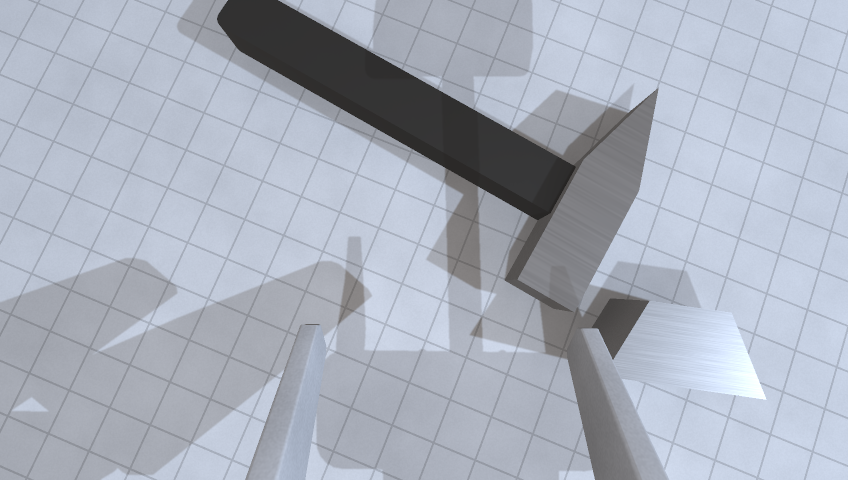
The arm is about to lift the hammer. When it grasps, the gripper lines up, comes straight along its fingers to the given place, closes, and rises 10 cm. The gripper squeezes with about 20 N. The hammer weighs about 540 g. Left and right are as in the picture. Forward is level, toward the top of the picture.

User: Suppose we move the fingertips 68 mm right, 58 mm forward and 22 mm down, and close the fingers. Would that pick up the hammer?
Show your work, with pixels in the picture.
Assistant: Open fingertips: (508, 182) and (712, 185)
Their height above the table: 39 mm
Way in: clear.
Between the pads: nothing. They close 8 mm to the side of it.
Answer: No

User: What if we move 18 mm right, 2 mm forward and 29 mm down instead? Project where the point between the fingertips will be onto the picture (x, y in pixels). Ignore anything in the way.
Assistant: (487, 324)

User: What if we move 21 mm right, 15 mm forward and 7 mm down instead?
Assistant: (504, 292)
